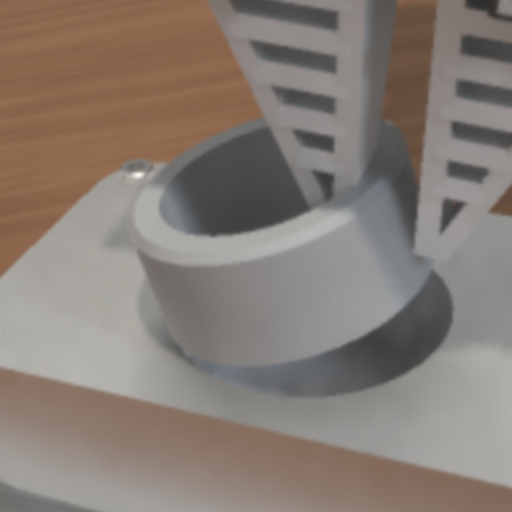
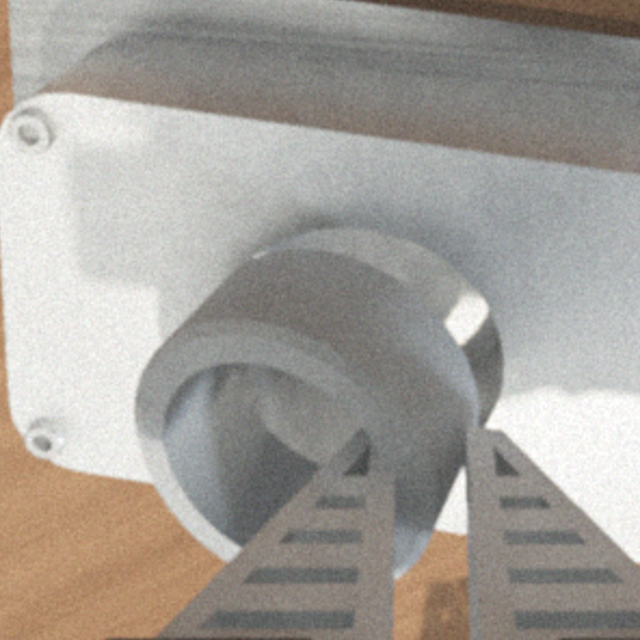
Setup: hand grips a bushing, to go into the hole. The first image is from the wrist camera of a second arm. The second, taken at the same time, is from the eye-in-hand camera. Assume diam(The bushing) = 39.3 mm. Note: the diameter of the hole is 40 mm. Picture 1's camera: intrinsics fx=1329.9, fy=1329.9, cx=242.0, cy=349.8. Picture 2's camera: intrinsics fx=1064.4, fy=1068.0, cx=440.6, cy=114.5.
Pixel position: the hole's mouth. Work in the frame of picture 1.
[312, 310]
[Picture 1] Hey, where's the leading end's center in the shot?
[298, 279]
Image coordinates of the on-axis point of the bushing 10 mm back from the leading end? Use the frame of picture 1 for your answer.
[278, 220]
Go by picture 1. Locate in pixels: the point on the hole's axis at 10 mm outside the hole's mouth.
[309, 251]
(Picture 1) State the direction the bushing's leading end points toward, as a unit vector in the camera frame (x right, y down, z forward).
[0.30, 0.79, 0.54]
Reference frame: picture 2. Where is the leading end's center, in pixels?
[334, 381]
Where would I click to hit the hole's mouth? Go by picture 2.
[356, 360]
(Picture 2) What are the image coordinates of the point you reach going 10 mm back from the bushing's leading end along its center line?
[301, 430]
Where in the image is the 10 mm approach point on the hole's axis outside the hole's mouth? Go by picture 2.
[341, 406]
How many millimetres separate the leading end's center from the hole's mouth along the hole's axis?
5 mm
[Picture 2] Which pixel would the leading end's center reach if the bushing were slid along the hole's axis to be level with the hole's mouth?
[342, 359]
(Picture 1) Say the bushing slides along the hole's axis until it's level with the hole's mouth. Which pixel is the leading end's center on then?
[300, 308]
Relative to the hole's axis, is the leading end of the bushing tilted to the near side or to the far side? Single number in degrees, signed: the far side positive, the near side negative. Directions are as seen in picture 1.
-2
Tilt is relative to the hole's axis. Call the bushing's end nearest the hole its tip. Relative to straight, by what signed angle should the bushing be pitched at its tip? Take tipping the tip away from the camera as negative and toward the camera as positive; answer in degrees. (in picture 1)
-2°
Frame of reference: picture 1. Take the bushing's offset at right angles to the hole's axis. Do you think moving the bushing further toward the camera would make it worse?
No
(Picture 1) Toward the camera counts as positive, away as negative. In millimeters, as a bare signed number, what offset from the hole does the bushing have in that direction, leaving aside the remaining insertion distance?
-1
